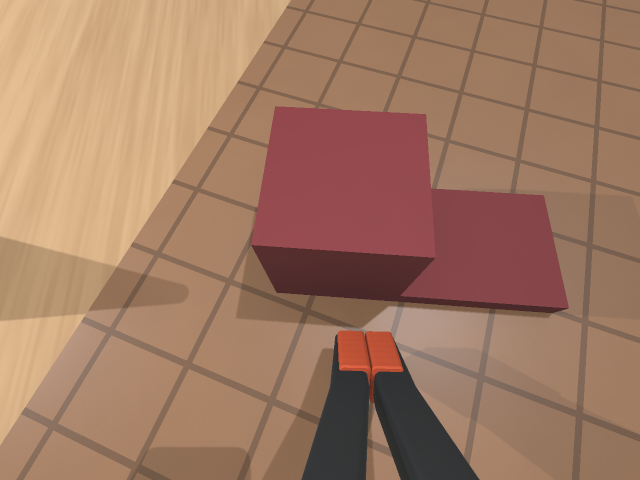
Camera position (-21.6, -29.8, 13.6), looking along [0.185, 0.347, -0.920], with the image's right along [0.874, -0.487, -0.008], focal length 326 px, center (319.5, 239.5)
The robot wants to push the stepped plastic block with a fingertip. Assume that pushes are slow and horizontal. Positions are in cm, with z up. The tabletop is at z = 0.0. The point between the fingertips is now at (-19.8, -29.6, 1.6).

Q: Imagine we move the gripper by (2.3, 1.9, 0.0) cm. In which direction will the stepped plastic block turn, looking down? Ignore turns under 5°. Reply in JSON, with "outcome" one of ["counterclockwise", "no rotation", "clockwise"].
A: {"outcome": "counterclockwise"}

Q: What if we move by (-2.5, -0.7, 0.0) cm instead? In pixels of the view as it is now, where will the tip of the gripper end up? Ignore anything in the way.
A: (311, 403)
